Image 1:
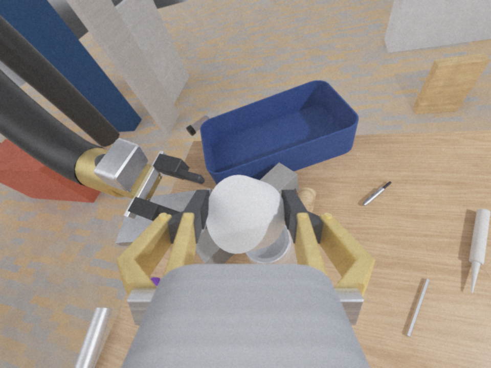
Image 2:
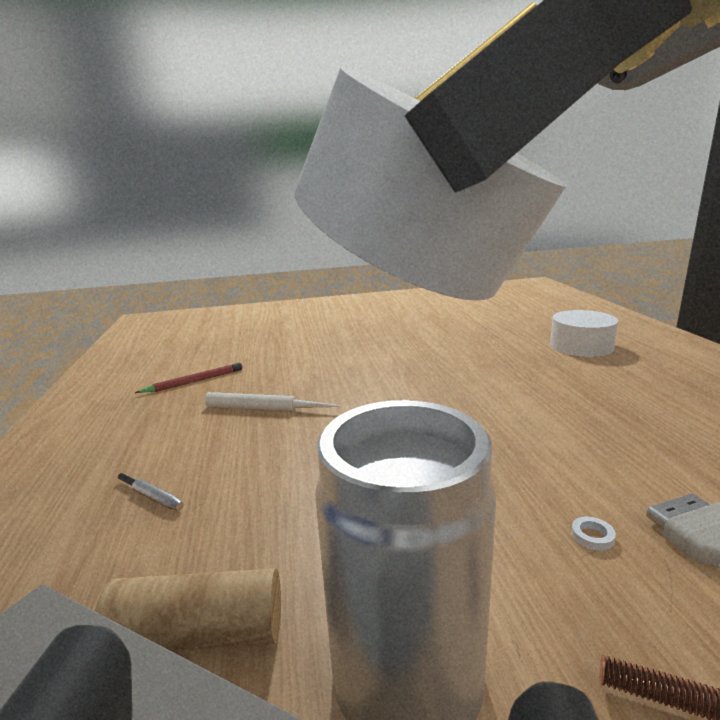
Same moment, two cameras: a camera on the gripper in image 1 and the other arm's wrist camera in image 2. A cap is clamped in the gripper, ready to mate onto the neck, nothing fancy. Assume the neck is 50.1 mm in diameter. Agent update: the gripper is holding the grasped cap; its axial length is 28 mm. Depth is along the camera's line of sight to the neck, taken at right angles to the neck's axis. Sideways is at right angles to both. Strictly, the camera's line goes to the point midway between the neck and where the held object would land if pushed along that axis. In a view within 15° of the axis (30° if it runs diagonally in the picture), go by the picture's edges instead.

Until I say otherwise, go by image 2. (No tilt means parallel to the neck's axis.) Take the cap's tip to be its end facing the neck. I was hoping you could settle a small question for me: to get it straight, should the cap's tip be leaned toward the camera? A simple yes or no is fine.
Yes
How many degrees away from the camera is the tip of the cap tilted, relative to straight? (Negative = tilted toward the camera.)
10°
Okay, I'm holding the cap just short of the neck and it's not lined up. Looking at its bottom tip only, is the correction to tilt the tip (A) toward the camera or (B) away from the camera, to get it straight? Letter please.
A
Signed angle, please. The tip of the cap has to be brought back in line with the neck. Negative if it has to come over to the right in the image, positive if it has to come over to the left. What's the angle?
-28°
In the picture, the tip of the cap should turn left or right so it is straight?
right
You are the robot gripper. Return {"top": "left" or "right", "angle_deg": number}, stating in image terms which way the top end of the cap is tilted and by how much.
{"top": "right", "angle_deg": 28}
